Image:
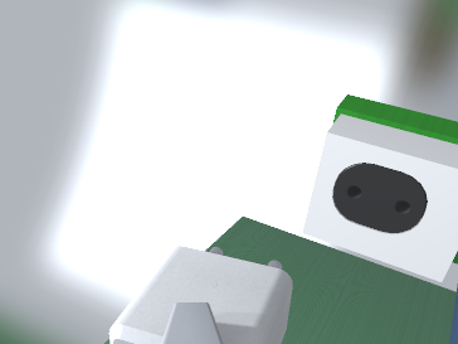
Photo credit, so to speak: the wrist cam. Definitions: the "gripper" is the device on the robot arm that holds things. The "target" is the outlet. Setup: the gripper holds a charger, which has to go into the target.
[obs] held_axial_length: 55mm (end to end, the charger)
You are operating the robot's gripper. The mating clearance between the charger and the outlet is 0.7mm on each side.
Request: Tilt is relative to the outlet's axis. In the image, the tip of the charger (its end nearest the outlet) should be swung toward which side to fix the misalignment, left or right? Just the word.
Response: right
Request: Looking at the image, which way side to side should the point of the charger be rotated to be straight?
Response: Right
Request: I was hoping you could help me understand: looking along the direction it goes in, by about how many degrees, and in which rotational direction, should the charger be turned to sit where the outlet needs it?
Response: 5° clockwise
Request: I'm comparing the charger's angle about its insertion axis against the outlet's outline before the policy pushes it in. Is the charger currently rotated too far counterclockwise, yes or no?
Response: Yes.
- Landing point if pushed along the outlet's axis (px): [315, 163]
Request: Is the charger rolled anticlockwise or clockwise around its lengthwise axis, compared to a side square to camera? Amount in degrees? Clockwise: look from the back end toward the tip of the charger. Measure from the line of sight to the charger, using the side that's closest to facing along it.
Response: Anticlockwise, 20°
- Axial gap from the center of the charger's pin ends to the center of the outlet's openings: 0.0684 m
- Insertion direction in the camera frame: [0.49, -0.55, 0.67]
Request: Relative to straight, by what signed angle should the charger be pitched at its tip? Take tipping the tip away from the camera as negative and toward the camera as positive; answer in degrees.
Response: +5°
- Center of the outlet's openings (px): [377, 199]
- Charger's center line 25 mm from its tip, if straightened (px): [209, 308]
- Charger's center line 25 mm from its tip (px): [219, 307]
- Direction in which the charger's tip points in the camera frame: [0.39, -0.54, 0.75]
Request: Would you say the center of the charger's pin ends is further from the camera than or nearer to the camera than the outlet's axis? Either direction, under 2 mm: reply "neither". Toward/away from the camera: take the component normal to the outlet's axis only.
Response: neither
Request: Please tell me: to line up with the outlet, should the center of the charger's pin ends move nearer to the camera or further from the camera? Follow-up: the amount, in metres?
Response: Further, 0.0010 m
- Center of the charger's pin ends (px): [246, 258]
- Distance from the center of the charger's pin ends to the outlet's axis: 0.0281 m
